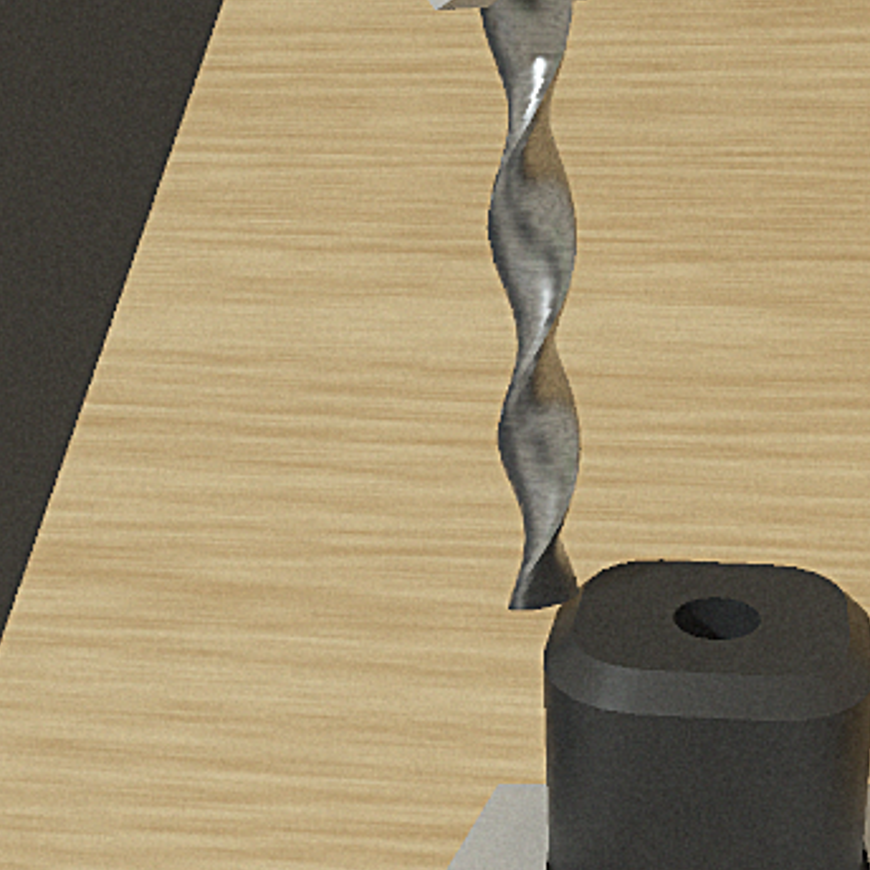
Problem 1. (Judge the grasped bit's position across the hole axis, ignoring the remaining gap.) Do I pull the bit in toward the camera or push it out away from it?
Pull it in toward the camera, 2.3 mm.
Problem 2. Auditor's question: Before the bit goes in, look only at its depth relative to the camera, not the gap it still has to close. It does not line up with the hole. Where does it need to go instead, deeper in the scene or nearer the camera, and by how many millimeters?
Nearer the camera, 2.3 mm
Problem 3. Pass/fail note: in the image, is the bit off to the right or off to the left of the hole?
Off to the left
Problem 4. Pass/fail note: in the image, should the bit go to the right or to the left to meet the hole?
To the right
